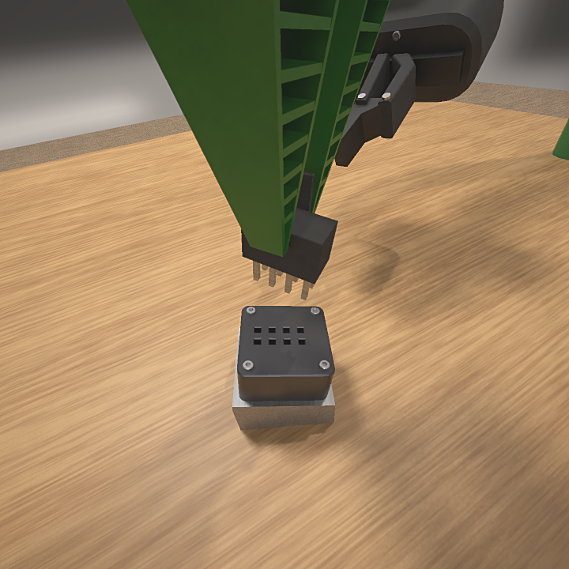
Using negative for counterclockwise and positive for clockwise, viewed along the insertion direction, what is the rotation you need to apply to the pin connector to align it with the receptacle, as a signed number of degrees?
-28°
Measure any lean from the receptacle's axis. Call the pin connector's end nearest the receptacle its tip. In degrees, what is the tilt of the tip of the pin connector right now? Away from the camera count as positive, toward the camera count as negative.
+5°
